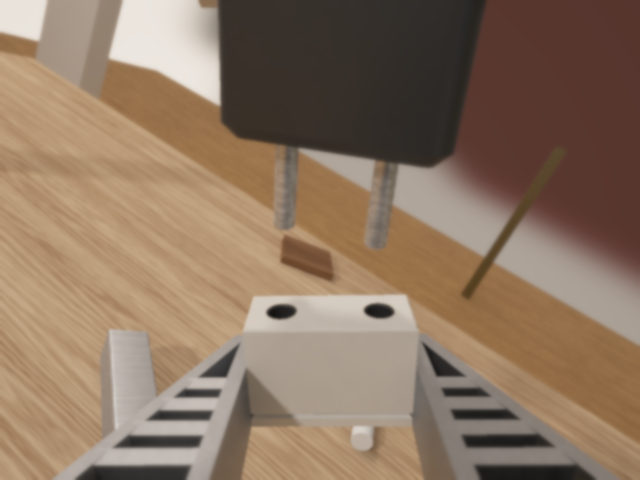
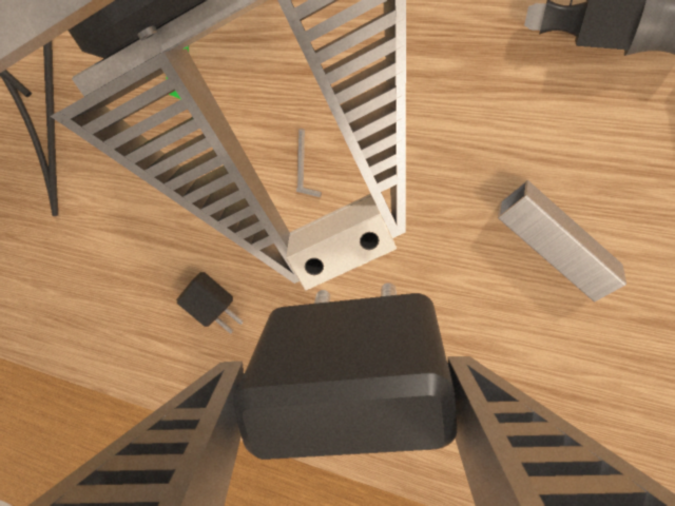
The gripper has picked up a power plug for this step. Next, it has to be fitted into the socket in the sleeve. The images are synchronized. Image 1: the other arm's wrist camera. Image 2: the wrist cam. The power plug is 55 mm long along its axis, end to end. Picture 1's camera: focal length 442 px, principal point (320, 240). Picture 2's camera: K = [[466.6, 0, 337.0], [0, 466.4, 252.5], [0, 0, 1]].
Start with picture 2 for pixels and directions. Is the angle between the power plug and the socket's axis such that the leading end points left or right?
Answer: right
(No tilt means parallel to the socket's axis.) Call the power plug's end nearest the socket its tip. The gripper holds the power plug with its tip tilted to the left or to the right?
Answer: The tip is tilted to the right.
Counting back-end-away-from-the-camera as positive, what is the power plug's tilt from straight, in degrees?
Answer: -2 degrees
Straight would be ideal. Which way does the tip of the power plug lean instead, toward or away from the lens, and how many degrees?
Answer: Away from the lens, 2°
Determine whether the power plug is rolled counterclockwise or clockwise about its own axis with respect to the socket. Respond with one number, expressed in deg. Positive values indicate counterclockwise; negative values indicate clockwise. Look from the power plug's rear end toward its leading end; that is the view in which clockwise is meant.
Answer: -17
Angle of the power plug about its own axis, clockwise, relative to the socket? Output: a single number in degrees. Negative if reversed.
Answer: 17
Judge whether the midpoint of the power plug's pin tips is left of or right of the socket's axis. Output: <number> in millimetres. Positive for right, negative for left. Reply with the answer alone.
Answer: 3
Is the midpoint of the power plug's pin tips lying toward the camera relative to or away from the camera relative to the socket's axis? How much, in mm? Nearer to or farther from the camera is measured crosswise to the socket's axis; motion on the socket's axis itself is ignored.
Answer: away, 7 mm
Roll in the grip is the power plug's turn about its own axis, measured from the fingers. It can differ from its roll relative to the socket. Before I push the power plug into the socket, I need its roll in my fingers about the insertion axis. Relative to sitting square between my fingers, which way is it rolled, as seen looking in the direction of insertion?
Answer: Counterclockwise
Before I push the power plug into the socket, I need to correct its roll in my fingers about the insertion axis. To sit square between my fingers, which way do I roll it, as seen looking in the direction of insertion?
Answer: Clockwise
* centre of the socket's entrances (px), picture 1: (330, 310)
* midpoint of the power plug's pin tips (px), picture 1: (328, 236)
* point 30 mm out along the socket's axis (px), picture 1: (328, 157)
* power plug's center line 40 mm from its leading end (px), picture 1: (348, 12)
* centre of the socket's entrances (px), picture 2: (341, 253)
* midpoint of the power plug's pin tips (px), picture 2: (355, 292)
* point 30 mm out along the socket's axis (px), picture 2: (346, 301)
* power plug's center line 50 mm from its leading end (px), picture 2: (344, 411)
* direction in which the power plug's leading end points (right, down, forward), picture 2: [0.08, -0.38, 0.92]
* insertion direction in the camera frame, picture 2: [-0.04, -0.40, 0.92]
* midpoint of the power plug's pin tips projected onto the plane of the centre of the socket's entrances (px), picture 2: (352, 273)
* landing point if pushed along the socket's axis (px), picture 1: (328, 292)
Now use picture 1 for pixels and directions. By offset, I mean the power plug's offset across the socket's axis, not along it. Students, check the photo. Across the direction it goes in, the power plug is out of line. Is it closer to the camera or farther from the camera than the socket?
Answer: Farther
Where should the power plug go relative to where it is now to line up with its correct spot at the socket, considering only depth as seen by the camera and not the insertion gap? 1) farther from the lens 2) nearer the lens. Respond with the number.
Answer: 2
